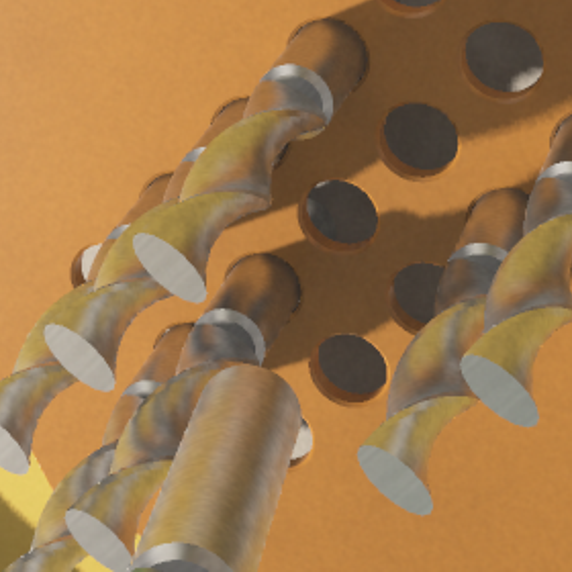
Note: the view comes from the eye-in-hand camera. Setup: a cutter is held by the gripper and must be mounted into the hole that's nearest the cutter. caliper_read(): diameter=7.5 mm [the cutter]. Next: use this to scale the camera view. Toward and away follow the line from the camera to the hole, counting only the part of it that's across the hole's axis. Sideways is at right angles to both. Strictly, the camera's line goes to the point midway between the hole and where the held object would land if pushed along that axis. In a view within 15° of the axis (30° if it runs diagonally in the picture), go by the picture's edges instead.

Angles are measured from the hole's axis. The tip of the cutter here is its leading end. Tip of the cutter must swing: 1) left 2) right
2

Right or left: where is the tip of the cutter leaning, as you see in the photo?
left

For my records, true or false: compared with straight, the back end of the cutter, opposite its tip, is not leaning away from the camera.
True

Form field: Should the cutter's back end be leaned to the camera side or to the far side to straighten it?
The back end should be leaned 9° to the far side.

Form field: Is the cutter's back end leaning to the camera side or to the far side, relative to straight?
The back end leans 9° to the camera side.

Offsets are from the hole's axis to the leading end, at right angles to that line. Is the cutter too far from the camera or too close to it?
Too close to the camera, by 3.9 mm.

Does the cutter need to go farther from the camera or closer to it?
Farther from the camera, by 3.9 mm.
